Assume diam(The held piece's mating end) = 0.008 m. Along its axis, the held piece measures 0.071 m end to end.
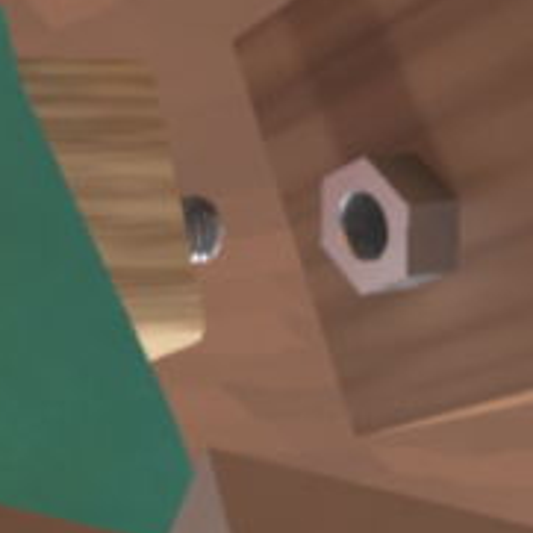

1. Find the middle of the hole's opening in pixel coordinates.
(363, 225)
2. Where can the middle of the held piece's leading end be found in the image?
(204, 228)
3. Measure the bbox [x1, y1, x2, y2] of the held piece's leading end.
[186, 196, 223, 260]
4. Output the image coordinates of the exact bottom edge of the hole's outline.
(369, 259)
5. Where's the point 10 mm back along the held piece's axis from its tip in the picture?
(137, 228)
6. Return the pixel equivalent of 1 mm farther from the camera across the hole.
5.3
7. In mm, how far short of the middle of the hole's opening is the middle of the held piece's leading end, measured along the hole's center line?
23 mm
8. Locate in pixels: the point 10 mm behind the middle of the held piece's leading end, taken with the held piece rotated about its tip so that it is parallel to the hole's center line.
(137, 236)
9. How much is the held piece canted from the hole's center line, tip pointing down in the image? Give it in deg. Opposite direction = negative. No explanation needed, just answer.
5
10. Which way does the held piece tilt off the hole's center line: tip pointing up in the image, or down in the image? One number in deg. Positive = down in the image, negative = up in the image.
5
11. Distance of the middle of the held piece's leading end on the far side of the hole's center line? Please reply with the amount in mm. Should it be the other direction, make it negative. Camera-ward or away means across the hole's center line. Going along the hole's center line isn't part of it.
2
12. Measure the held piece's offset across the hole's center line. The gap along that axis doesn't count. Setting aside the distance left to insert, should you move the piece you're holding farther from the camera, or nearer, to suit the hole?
Nearer
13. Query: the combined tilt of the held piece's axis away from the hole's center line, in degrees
5 deg
